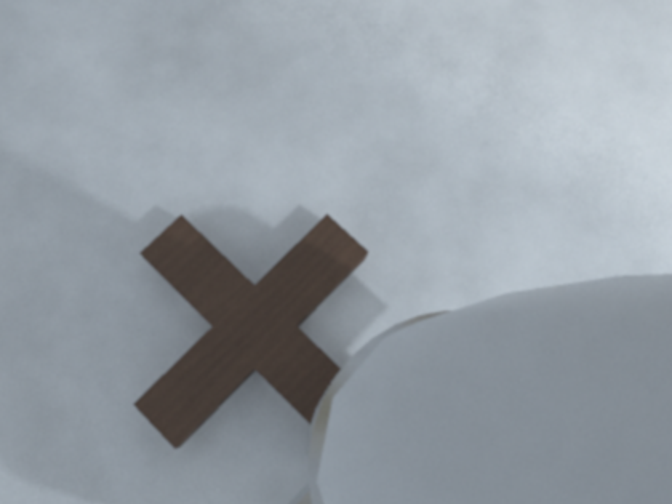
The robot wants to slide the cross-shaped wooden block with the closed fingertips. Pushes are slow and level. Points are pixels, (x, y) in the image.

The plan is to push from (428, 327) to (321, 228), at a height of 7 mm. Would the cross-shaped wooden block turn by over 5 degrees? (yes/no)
yes
